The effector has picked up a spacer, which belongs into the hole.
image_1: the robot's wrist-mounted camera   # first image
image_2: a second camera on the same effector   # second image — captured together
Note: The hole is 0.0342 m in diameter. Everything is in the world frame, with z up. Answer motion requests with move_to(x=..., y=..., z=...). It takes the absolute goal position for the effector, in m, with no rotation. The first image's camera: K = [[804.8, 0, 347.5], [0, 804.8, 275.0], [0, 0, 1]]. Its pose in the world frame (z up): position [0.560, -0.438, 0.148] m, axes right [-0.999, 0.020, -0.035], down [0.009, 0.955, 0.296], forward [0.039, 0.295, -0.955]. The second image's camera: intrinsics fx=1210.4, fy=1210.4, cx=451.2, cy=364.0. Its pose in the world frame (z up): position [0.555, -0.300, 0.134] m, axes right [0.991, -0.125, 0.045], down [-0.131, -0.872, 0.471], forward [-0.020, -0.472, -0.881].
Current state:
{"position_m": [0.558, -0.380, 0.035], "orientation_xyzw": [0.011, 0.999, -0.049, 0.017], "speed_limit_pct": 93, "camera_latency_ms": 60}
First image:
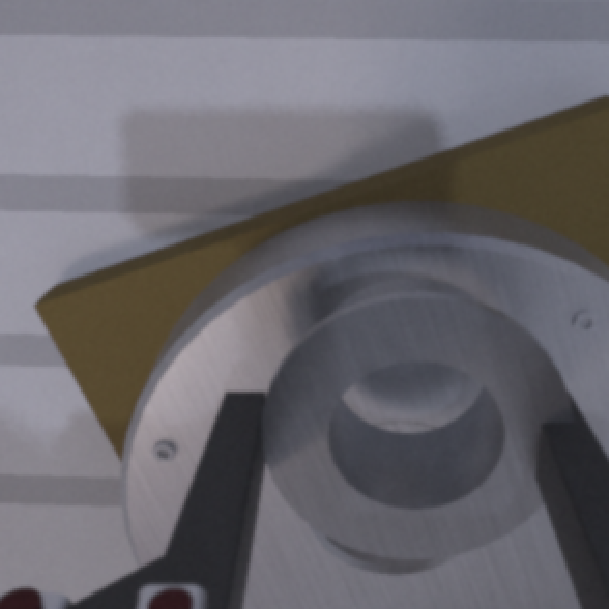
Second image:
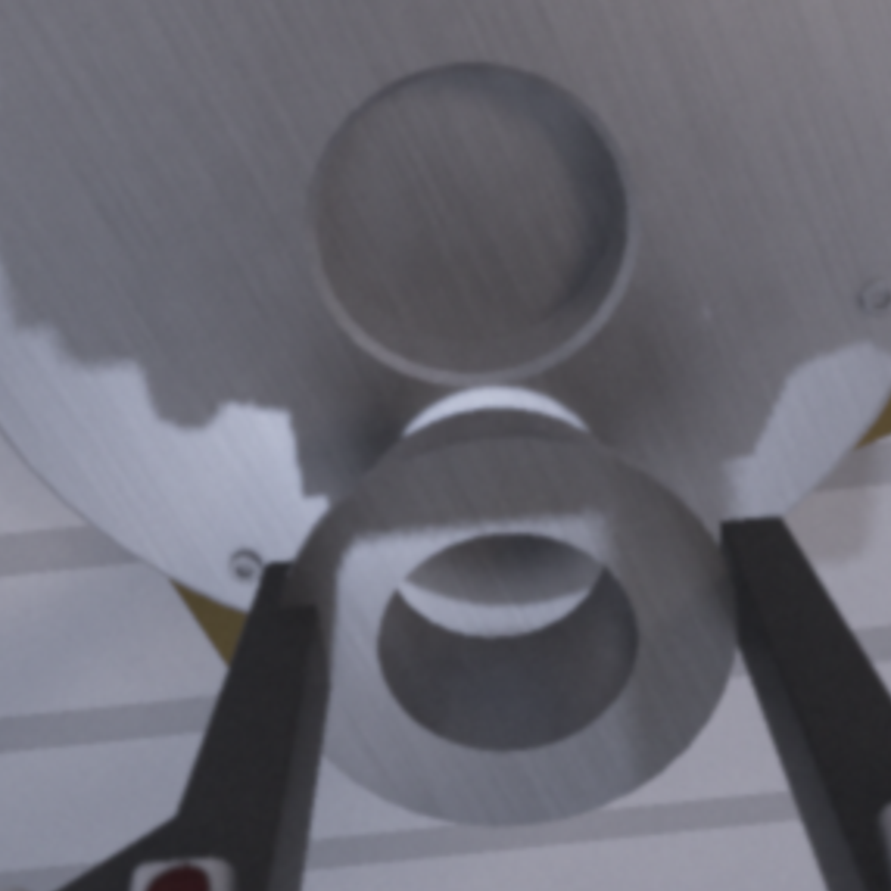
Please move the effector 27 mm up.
move_to(x=0.558, y=-0.380, z=0.062)

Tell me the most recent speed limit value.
93%
